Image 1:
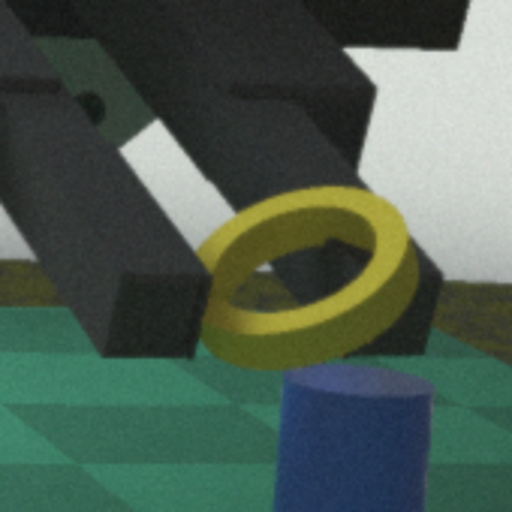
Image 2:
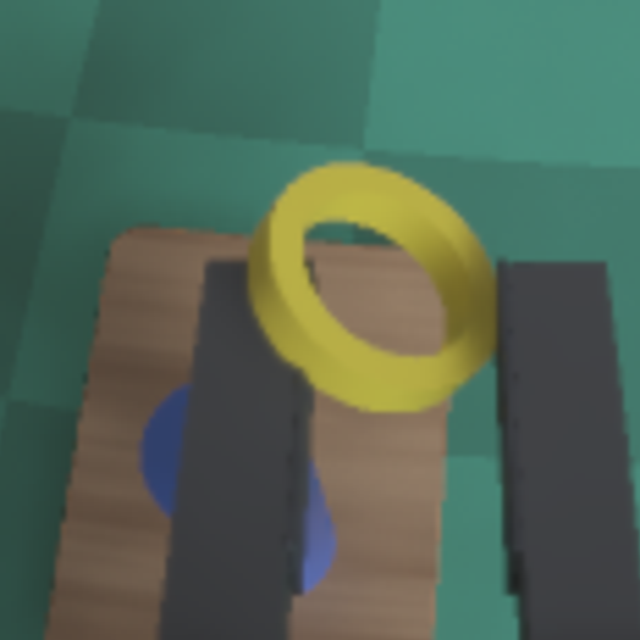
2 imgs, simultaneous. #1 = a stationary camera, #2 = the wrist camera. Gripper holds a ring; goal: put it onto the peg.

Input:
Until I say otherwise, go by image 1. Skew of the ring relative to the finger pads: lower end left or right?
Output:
Right
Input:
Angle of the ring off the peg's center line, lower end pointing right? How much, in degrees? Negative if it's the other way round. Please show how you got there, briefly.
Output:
Lower end at (307, 296)
10 mm back along its center line: (281, 218)
If it were straight, that would be at (315, 199)
The difference has a component of 31.7 px left
At about 9.81 px/mm, that's 31.7 / 9.81 = 3.2 mm
Its back end leans asin(3.2 / 10) = 19° that way, so its lower end points right
So: 19
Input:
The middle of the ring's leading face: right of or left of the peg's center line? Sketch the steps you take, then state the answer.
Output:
Lower end at (307, 296), peg at (359, 380)
Gap along the axis ≈ 11.4 mm
Pushed straight on, it lands at (298, 407)
Its miss has a component of 58.0 px left
Scale that way ≈ 9.53 px/mm
Offset = 58.0 / 9.53 = 6.1 mm
So: Left
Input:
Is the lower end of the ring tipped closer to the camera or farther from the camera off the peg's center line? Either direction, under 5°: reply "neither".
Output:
Farther
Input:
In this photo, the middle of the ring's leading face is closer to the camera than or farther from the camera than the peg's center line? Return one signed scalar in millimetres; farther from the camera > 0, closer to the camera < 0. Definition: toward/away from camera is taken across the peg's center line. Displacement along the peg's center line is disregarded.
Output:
-17.5
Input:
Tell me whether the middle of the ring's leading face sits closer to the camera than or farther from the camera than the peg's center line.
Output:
Closer
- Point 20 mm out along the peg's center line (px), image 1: (373, 194)
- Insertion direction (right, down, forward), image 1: [-0.08, 1.00, 0.00]
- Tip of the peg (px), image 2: (224, 454)
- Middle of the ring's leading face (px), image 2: (363, 299)
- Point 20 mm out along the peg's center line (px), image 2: (195, 404)
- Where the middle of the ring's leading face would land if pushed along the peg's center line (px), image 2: (366, 335)
